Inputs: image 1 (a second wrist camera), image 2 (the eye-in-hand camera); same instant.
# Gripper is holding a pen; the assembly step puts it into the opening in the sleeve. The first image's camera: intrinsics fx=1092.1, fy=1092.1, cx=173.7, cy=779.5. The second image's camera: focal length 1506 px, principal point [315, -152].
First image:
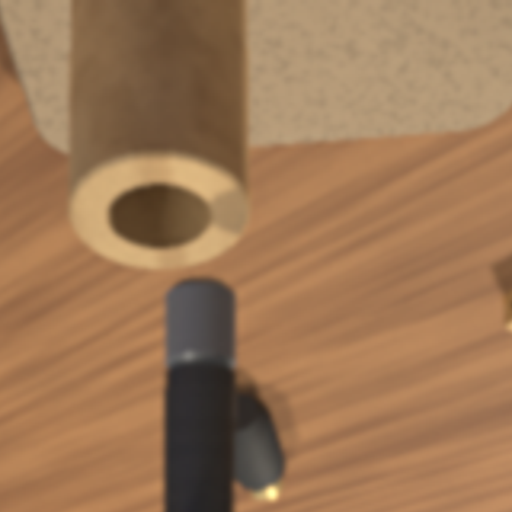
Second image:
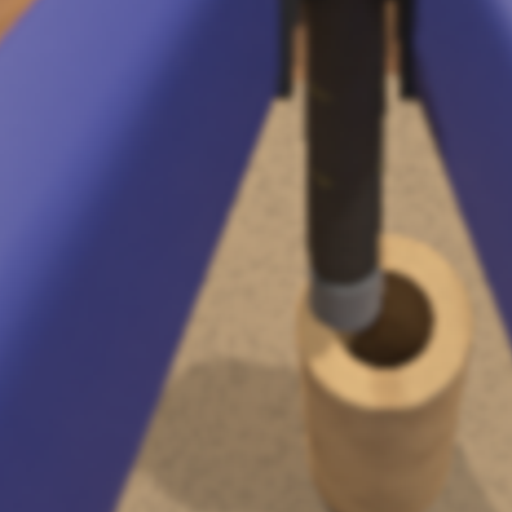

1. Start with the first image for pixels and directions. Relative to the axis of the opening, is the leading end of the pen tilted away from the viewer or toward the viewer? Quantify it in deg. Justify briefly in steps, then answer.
If it were straight, the pen would be seen about 59° from end-on
It's seen about 71° from end-on
Its tail end leans 71 - 59 = 12° away from the viewer, so its leading end points toward the viewer
=> Toward, 12 degrees
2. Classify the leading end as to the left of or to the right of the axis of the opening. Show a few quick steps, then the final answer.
Leading end at [200, 286], opening at [159, 217]
Gap along the axis ≈ 9.5 mm
Pushed straight in, it lands at [200, 206]
Its miss has a component of 41.0 px to the right
Scale that way ≈ 8.84 px/mm
Offset = 41.0 / 8.84 = 4.6 mm
=> Right
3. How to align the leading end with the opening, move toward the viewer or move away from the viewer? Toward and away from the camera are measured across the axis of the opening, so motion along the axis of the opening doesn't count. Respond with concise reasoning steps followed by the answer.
The first image: leading end at [200, 286], opening at [159, 217]
The second image: leading end at [343, 303], opening at [384, 318]
Let g be the gap along the axis, d the offset away from the first image's camera, and s the offset to the right in the first image
s ≈ 4.6 mm
In the first image it looks 6.8 mm out along the axis: 0.83 g + 0.56 d - 0.01 s = 6.8
In the second image it looks 1.3 mm out along the axis: 0.34 g + 0.94 d - 0.04 s = 1.3
Solving: g = 9.5 mm, d = -1.9 mm
=> Away
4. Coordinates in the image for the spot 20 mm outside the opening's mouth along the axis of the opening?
[159, 384]
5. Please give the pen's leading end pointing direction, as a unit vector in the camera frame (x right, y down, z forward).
[0.00, -1.00, -0.09]
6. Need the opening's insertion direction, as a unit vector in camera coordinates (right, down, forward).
[0.00, -0.99, 0.12]
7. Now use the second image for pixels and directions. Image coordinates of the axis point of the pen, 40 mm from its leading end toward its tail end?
[345, 61]
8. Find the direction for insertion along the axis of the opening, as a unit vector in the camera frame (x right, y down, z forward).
[0.02, 0.61, 0.80]
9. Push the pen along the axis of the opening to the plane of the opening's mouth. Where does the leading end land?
[344, 334]
